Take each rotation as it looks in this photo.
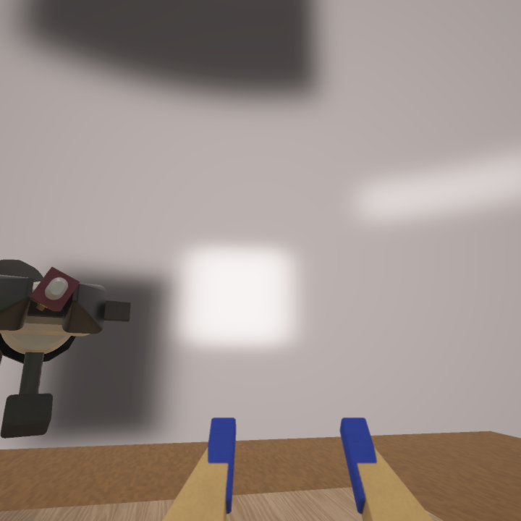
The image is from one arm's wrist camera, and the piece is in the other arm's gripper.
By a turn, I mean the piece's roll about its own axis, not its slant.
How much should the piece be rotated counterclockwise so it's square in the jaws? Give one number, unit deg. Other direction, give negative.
24.1
